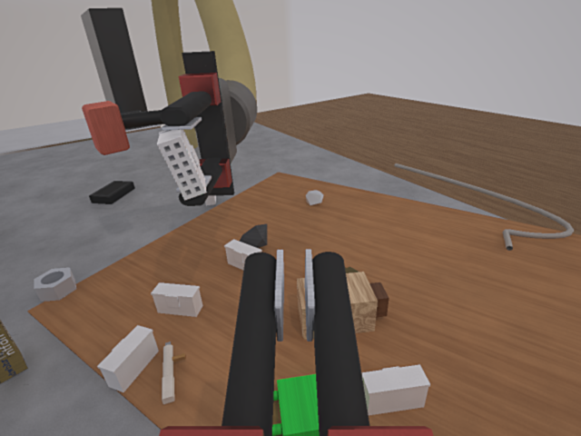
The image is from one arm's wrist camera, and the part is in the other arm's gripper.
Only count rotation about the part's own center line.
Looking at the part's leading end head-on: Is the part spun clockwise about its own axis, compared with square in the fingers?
no
